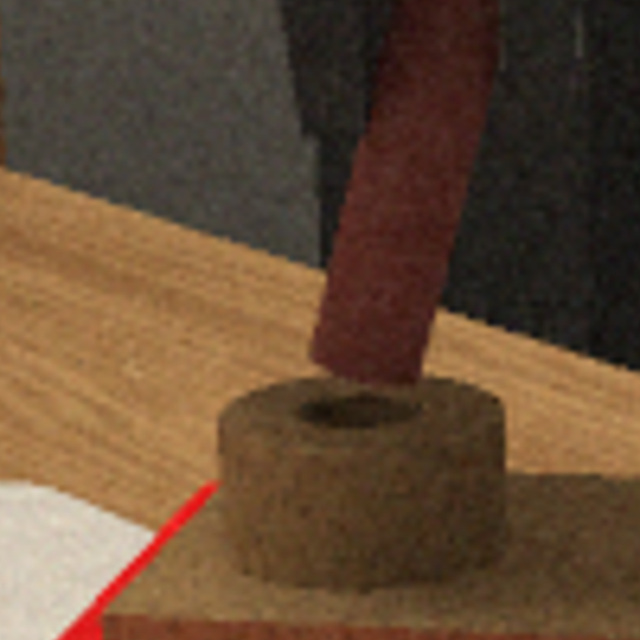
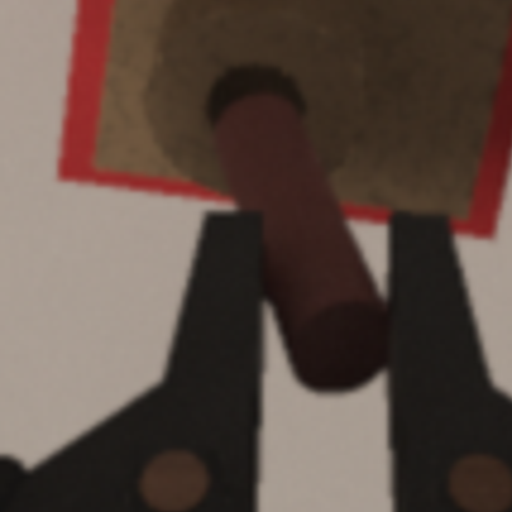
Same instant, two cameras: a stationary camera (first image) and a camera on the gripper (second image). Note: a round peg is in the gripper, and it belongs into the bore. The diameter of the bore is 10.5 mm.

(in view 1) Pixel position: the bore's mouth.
x=361, y=409
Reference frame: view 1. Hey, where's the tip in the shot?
x=364, y=367
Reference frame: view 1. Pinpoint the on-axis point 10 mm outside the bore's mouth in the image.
x=358, y=291
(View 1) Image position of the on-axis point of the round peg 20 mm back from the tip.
x=420, y=134
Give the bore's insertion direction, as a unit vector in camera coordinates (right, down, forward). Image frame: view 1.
[0.04, 0.90, 0.44]
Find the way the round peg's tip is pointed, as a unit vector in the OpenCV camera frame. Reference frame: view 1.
[-0.22, 0.86, 0.46]
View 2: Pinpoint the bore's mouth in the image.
x=255, y=107
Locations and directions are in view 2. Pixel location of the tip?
x=257, y=133
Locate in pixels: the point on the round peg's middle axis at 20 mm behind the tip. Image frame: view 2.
x=304, y=250
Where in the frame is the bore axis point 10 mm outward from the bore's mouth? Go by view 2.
x=251, y=160
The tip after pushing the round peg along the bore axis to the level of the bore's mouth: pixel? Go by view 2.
x=259, y=113
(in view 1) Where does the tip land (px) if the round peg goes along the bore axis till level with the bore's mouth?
x=365, y=412
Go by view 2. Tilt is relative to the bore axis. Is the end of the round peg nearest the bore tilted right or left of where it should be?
left
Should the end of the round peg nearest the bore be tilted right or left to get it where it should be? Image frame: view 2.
right
